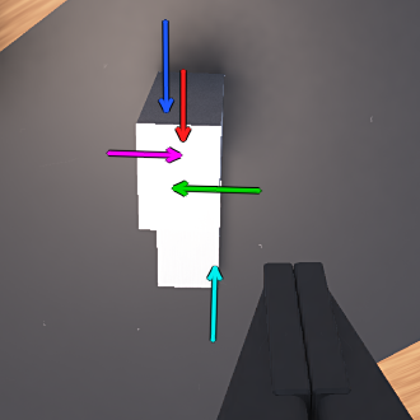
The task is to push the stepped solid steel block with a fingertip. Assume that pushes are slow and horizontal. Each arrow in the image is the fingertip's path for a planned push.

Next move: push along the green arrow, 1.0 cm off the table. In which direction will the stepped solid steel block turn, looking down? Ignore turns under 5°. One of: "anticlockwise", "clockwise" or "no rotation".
clockwise
